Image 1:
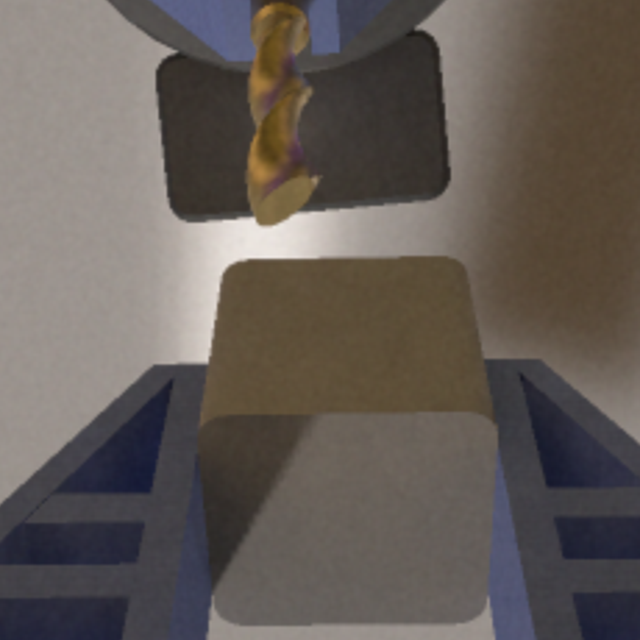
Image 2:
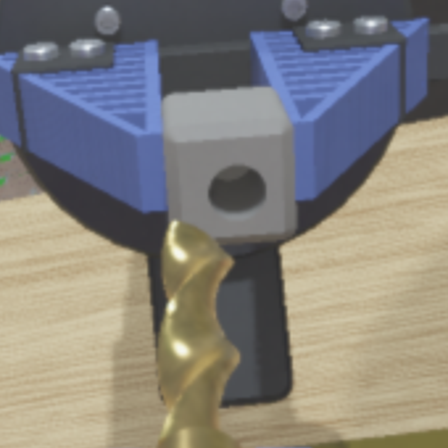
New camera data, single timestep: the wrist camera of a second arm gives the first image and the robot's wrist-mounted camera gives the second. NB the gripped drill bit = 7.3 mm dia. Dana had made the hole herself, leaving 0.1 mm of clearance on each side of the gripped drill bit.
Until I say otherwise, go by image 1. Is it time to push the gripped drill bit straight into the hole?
Not yet. Tilt the gripped drill bit's back end 3 degrees right and 4 degrees farther from the camera, pivoting on its leading end. Shift the gripped drill bit 6.0 mm right and 4.8 mm closer to the camera. Then push it straight in.

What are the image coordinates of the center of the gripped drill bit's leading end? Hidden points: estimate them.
(284, 202)

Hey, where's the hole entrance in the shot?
(355, 336)

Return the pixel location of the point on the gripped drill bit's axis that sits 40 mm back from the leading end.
(279, 24)

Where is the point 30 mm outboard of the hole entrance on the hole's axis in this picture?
(349, 150)

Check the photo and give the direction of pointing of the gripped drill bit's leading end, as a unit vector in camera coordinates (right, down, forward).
[0.03, 0.57, -0.82]

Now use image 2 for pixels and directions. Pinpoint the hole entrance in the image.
(237, 192)

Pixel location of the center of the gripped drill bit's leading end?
(197, 244)

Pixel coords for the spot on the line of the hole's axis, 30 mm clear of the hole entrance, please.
(259, 285)

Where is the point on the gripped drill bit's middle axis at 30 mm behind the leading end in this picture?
(199, 406)

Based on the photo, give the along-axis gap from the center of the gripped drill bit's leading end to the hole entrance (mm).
28.4 mm

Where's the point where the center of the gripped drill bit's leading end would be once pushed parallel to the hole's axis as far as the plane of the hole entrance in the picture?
(187, 163)

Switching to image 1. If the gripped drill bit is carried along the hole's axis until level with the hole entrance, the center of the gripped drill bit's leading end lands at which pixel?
(271, 387)

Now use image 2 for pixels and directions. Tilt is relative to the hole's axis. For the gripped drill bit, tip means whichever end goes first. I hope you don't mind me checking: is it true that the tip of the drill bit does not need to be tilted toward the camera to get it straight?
Yes

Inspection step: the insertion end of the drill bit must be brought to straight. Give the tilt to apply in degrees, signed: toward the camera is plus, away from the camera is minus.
-4°
